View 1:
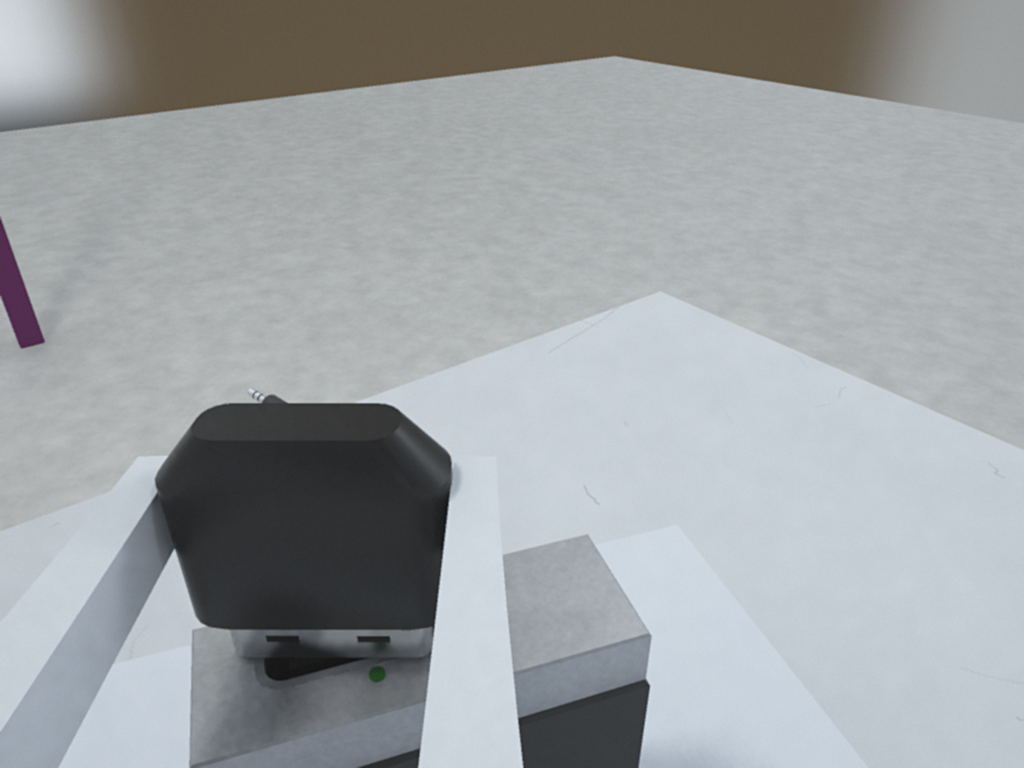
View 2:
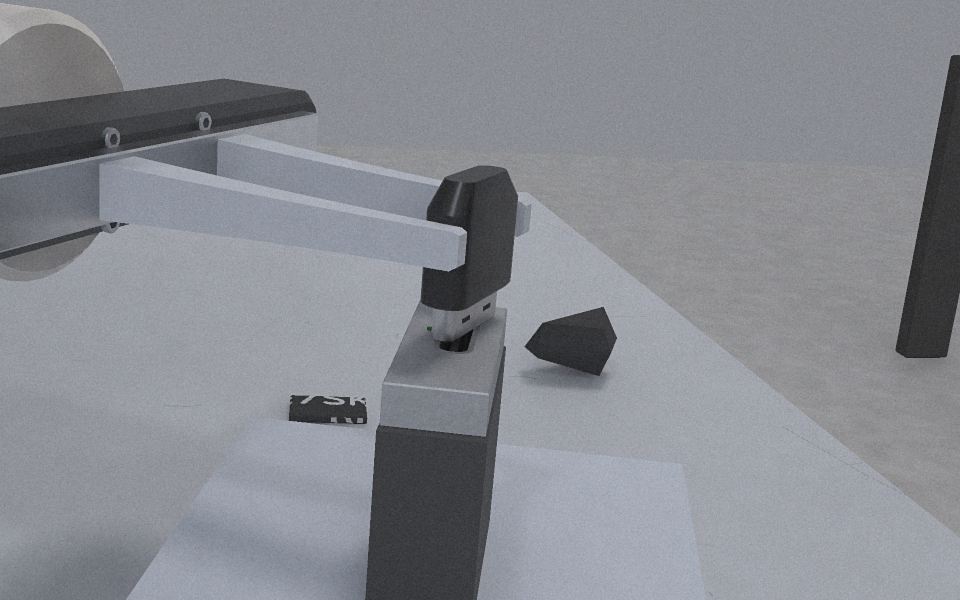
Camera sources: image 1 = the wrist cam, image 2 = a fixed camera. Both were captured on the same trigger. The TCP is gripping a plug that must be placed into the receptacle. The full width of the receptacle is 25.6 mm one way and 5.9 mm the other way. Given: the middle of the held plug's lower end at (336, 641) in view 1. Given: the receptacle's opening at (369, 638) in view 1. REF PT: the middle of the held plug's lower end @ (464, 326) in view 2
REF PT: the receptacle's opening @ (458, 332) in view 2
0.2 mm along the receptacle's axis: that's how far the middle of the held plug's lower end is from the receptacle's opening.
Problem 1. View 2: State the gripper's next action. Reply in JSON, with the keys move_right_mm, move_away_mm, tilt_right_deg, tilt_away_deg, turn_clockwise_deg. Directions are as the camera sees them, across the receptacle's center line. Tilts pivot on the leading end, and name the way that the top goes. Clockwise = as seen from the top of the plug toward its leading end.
{"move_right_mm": -1.1, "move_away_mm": -3.9, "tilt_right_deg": 0, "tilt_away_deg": 0, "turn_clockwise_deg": -19}
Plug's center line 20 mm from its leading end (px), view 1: (314, 519)
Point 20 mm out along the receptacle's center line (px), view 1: (351, 517)
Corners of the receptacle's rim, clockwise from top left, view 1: (262, 647), (460, 597), (472, 630), (265, 685)
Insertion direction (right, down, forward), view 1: [0.00, 0.86, 0.51]
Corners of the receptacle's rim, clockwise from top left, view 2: (450, 313), (477, 316), (466, 353), (437, 350)
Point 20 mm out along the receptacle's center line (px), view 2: (466, 241)
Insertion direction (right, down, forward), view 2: [-0.08, 0.95, 0.29]
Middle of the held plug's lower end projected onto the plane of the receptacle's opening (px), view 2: (464, 327)
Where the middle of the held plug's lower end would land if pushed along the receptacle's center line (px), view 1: (336, 642)
